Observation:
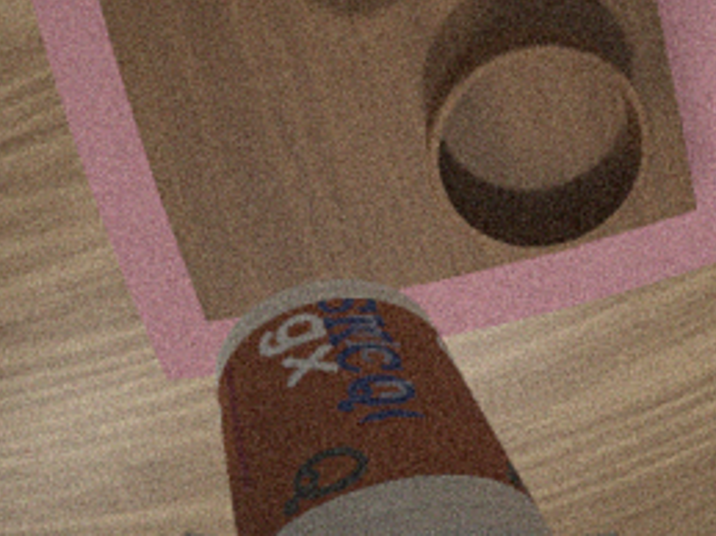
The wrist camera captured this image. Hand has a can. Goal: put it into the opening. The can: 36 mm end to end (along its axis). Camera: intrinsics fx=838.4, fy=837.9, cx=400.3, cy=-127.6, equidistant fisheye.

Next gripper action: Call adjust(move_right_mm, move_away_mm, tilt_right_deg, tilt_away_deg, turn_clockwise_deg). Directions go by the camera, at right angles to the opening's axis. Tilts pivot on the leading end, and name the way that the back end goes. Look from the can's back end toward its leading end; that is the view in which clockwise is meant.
adjust(28.0, -3.5, -16, -6, 0)
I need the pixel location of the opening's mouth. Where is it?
(542,155)
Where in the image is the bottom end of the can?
(326,359)
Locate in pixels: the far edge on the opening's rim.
(548,246)
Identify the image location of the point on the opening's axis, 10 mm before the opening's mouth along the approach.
(552,180)
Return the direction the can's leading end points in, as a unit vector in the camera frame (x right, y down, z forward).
[-0.26, -0.09, 0.96]
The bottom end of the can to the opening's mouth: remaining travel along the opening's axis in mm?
44.2 mm
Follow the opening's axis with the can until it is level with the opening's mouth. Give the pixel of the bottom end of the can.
(356,195)
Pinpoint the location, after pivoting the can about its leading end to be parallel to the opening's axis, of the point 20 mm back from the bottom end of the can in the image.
(302,487)
